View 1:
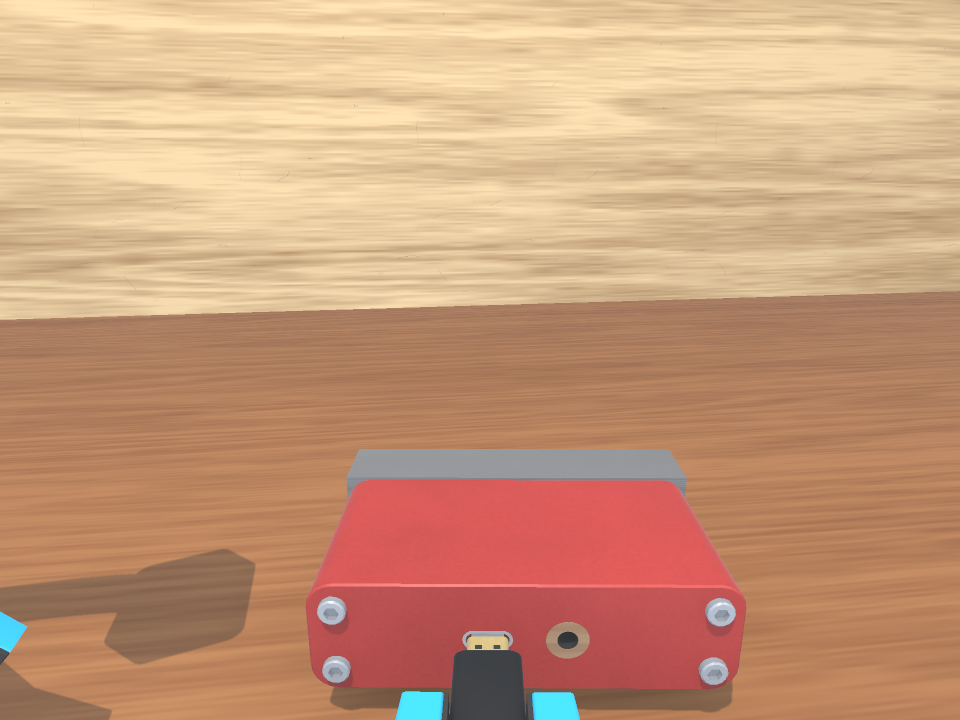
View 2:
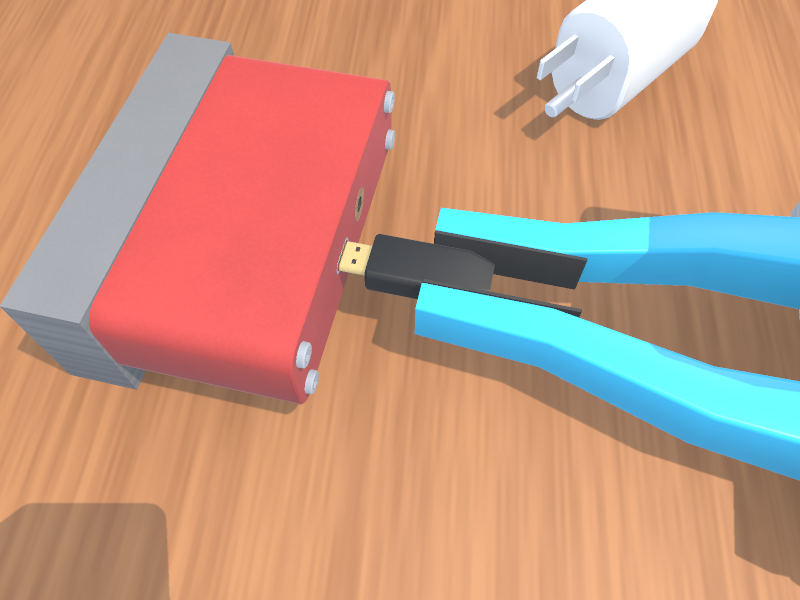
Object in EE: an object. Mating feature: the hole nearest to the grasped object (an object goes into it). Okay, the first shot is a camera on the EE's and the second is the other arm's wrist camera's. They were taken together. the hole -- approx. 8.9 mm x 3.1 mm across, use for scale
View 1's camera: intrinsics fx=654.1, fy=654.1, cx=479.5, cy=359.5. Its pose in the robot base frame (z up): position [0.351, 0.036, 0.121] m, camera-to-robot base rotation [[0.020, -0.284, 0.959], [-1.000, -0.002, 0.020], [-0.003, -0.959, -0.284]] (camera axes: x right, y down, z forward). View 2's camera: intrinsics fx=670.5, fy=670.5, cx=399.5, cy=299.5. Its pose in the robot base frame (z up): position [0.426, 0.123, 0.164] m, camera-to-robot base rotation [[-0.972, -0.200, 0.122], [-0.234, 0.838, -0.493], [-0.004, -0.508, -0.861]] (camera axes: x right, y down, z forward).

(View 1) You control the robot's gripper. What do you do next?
It's lined up and straight, so push it straight in.
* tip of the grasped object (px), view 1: [487, 640]
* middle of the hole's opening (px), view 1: [487, 640]
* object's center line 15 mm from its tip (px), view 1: [487, 698]
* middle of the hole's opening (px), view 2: [342, 255]
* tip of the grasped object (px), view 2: [343, 255]
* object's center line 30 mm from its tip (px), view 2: [464, 279]
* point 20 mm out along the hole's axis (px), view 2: [423, 270]
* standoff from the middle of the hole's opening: 0.2 mm
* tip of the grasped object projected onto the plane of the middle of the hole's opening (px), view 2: [342, 255]
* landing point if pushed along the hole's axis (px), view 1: [487, 640]
